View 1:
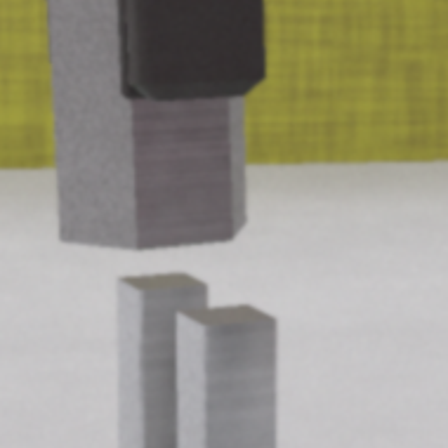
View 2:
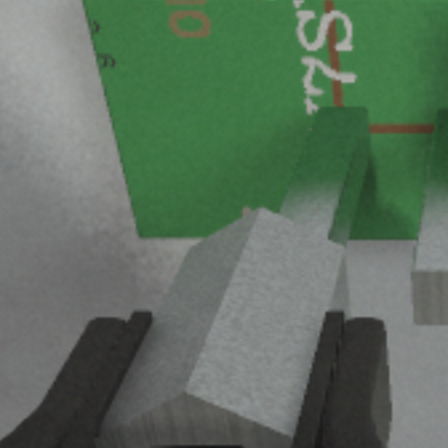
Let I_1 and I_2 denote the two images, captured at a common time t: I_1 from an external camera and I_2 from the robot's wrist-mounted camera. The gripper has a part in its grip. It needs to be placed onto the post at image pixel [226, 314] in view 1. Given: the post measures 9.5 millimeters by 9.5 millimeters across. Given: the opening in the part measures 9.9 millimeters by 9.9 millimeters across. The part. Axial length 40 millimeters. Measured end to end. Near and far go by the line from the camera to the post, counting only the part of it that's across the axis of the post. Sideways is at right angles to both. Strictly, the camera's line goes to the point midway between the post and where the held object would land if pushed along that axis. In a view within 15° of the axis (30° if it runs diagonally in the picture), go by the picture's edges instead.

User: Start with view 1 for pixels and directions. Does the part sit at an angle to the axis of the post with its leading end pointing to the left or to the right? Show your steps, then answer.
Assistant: Leading end at (155, 233)
10 mm back along its center line: (152, 150)
If it were straight, that would be at (155, 150)
The difference has a component of 2.5 px to the left
At about 8.74 px/mm, that's 2.5 / 8.74 = 0.3 mm
Its back end leans asin(0.3 / 10) = 2° that way, so its leading end points to the right
Final answer: right
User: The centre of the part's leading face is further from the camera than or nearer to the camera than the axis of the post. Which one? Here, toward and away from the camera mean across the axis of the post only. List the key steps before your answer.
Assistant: View 1: leading end at (155, 233), post at (226, 314)
View 2: leading end at (273, 284), post at (290, 297)
Let g be the gap along the axis, d the offset away from view 1's camera, and s the offset to the right in view 1
s ≈ -8.2 mm
In view 1 it looks 9.7 mm out along the axis: 0.98 g + 0.22 d = 9.7
In view 2 it looks -2.6 mm across the axis (right is positive): 1.0 d + 0.02 s = -2.6
Solving: g = 10.4 mm, d = -2.4 mm
Final answer: nearer
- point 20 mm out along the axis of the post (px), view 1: (226, 151)
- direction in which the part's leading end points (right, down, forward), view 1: [0.00, 0.99, 0.16]
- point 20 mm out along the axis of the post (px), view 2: (263, 379)
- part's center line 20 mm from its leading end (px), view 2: (243, 371)
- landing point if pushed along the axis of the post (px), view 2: (287, 245)
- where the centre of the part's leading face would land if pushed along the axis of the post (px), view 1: (156, 320)
